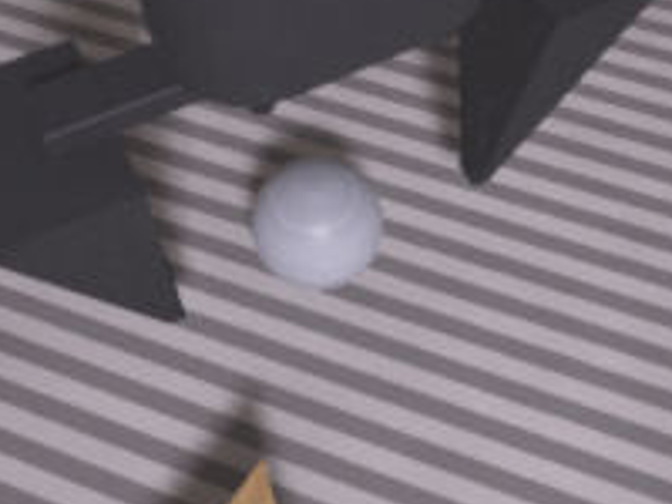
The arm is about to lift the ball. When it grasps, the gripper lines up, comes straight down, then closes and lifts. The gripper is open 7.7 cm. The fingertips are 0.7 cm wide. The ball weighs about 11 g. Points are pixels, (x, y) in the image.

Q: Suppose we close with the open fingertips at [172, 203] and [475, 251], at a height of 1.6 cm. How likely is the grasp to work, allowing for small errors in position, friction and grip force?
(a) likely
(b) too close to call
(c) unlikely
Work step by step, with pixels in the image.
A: Way in: clear.
The fingers overlap it by 1.7 cm from their tips.
Width at the pads: 3.2 cm
Once gripped, the pads press on it head-on.
Weight: about 11 g
Center of mass: [317, 223], 0.1 cm horizontally from the middle of where it's gripped
The pads can hold that.
Answer: a
